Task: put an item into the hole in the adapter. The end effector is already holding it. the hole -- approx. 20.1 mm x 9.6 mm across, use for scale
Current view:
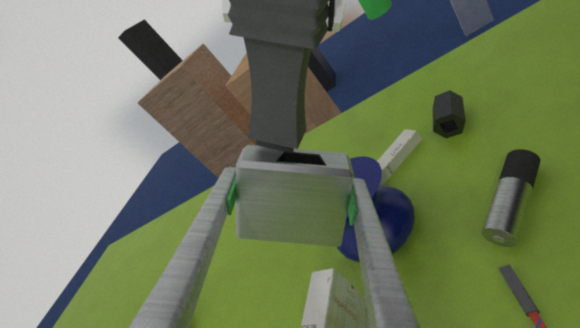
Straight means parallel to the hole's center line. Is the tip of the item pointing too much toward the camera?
No
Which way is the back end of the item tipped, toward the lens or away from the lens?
Toward the lens
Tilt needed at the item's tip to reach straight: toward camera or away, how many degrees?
Toward, 14.2°
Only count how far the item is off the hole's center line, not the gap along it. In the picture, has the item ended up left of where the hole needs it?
Yes
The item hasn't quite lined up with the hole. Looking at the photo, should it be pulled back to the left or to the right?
It should be pulled back to the right.
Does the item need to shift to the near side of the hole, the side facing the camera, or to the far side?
near
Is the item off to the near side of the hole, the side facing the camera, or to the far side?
far
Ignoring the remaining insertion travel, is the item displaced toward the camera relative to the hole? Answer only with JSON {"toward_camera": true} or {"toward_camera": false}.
{"toward_camera": false}
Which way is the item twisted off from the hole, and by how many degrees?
Clockwise, 12.7°
